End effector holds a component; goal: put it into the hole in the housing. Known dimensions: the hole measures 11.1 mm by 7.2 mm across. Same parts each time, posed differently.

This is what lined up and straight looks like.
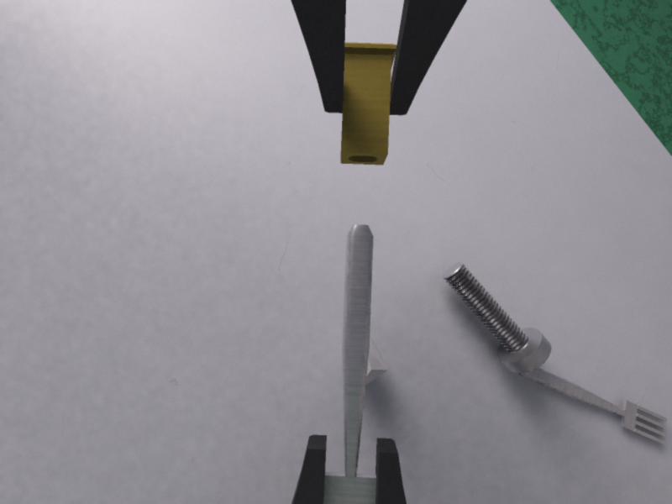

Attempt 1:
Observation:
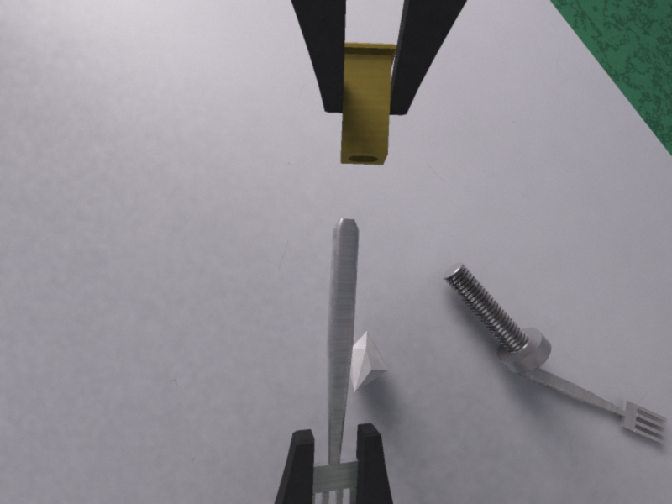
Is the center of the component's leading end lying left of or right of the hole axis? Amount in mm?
left, 5.3 mm
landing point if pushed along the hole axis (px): (349, 157)
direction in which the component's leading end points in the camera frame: [0.05, -1.00, -0.02]

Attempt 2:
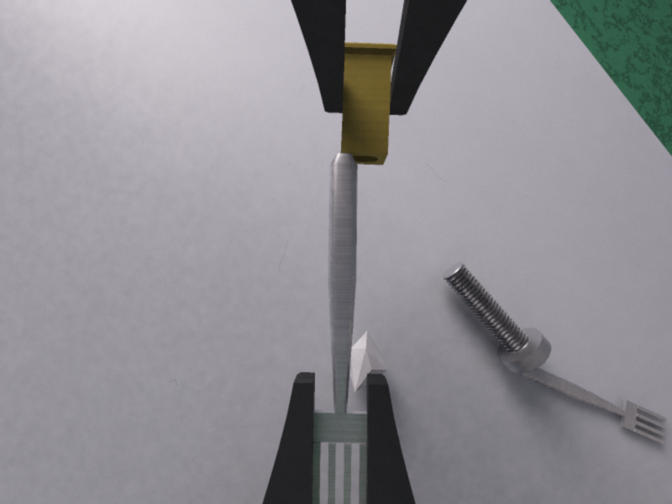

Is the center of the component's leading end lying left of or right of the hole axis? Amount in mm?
left, 7.2 mm
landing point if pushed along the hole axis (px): (343, 153)
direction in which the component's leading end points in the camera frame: [0.01, -1.00, 0.04]

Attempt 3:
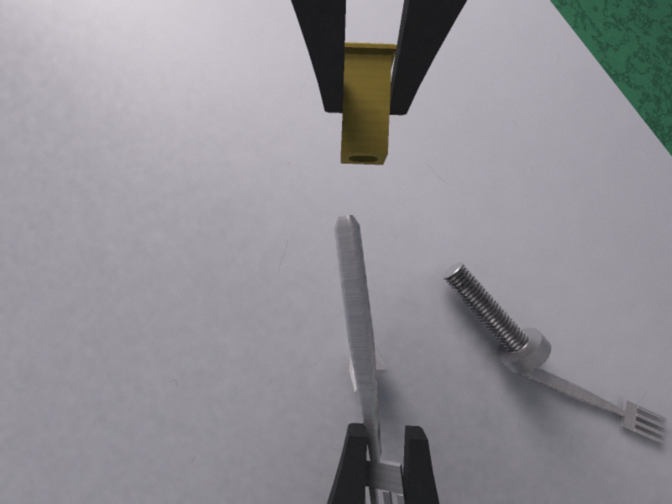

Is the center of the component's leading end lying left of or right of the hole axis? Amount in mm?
left, 5.7 mm
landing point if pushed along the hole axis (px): (347, 158)
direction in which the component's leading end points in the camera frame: [-0.12, -0.99, 0.01]

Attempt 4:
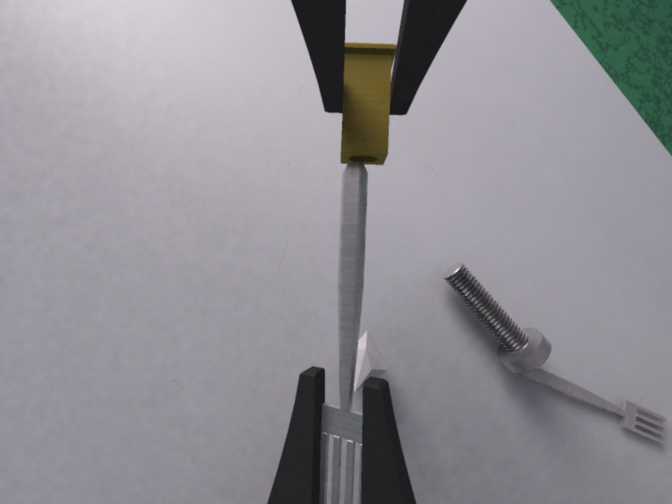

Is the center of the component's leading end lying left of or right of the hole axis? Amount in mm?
left, 2.9 mm
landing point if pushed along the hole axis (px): (355, 158)
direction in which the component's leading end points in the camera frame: [0.04, -1.00, 0.03]

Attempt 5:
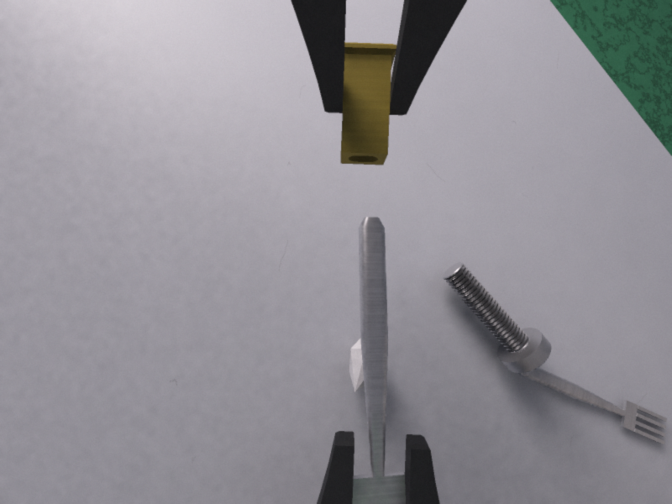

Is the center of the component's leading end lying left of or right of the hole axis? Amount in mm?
right, 4.0 mm
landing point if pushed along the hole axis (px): (373, 162)
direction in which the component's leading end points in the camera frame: [-0.01, -0.99, 0.13]

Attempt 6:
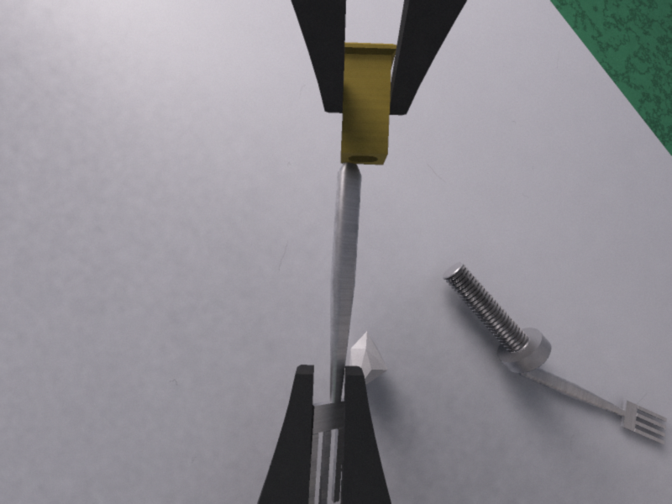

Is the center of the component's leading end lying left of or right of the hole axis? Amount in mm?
left, 4.8 mm
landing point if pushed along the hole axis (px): (350, 162)
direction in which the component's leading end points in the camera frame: [0.06, -1.00, 0.03]

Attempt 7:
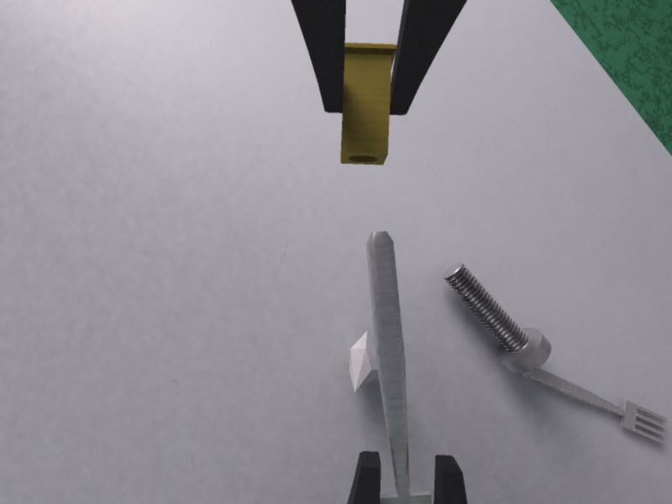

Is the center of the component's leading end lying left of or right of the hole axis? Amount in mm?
right, 6.8 mm
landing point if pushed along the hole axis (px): (381, 157)
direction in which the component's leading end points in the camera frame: [-0.08, -0.99, 0.08]
